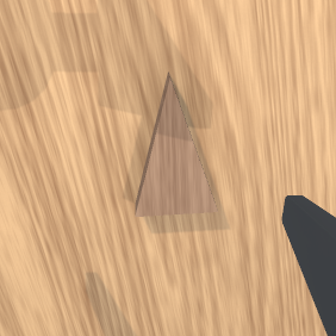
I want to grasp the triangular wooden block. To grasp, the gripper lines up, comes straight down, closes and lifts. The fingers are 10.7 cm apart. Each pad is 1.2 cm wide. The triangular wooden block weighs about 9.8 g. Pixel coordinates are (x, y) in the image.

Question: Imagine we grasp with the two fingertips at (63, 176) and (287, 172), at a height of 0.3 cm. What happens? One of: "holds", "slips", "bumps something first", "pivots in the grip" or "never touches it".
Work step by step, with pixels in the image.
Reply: Way in: clear.
The fingers overlap it by 1.0 cm from their tips.
Width at the pads: 3.3 cm
Once gripped, the pads press on it about 15° from head-on.
Weight: about 9.8 g
Center of mass: (173, 166), 0.6 cm horizontally from the middle of where it's gripped
The pads can hold that.
Answer: holds
